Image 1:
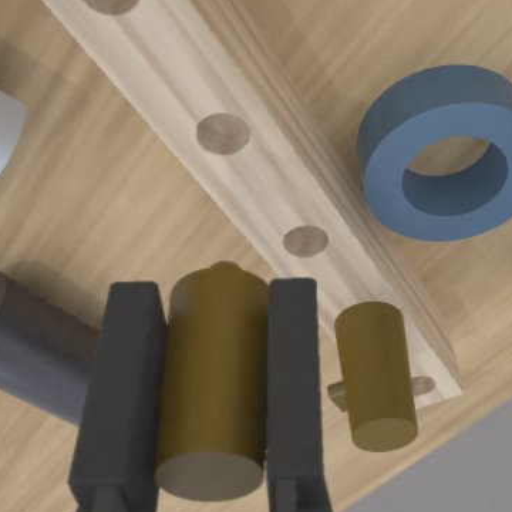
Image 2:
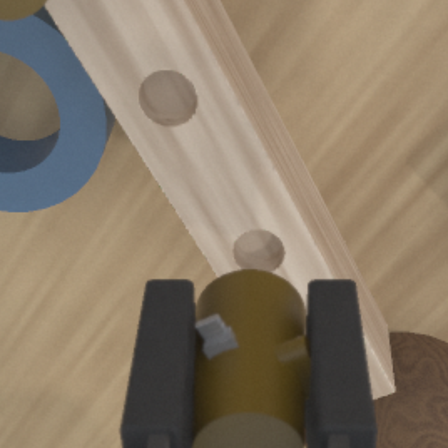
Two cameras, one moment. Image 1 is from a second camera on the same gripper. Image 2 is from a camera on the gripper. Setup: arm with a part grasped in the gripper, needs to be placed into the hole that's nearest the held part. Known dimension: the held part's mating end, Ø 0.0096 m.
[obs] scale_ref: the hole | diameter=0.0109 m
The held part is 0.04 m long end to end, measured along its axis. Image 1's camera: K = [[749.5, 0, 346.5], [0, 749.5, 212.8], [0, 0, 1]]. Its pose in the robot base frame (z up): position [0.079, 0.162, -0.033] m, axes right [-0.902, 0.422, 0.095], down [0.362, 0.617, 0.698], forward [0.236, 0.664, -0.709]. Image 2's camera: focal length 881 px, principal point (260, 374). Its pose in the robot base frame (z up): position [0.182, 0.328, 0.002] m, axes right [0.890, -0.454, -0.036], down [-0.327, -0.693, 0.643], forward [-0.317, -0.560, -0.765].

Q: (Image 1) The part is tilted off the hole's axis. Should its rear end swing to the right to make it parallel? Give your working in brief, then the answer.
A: Tip at (225, 272)
30 mm back along its center line: (214, 416)
If it were straight, that would be at (221, 415)
The difference has a component of 7.0 px to the left
At about 6.43 px/mm, that's 7.0 / 6.43 = 1.1 mm
Its rear end leans asin(1.1 / 30) = 2° that way, so its tip points to the right
=> Yes
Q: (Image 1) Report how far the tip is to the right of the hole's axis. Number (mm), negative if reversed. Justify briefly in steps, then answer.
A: Tip at (225, 272), hole at (223, 135)
Gap along the axis ≈ 28.6 mm
Pushed straight in, it lands at (228, 171)
Its miss has a component of 6.1 px to the right
Scale that way ≈ 4.86 px/mm
Offset = 6.1 / 4.86 = 1.3 mm
=> 1.3
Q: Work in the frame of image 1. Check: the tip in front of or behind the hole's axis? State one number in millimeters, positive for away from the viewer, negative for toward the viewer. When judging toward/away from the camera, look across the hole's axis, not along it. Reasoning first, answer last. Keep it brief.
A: Image 1: tip at (225, 272), hole at (223, 135)
Image 2: tip at (250, 292), hole at (258, 252)
Let g be the gap along the axis, d the offset away from image 1's camera, and s the offset to the right in image 1
s ≈ 1.3 mm
In image 1 it looks 25.4 mm out along the axis: 0.62 g + 0.78 d - 0.01 s = 25.4
In image 2 it looks 7.0 mm out along the axis: 0.53 g - 0.85 d - 0.03 s = 7.0
Solving: g = 28.8 mm, d = 9.7 mm
=> 9.7
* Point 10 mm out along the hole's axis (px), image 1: (222, 167)
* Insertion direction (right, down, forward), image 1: [-0.09, -0.70, 0.71]
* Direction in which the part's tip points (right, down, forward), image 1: [-0.06, -0.70, 0.71]
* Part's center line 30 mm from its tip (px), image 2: (249, 405)
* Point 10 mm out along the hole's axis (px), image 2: (256, 279)
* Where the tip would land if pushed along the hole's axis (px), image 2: (257, 211)
